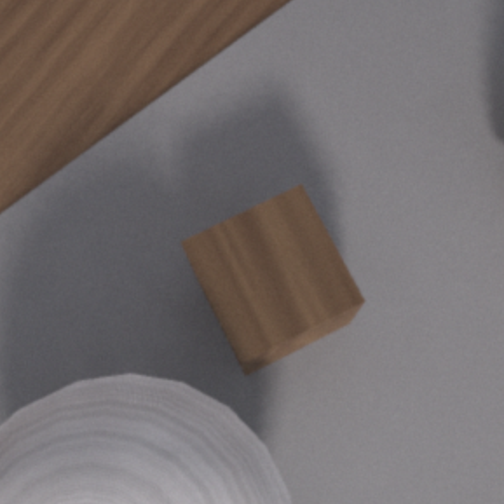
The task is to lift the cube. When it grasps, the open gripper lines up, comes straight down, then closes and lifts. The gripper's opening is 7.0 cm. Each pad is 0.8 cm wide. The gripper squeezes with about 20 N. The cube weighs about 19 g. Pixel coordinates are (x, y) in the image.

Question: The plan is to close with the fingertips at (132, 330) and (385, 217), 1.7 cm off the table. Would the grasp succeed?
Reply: Yes.
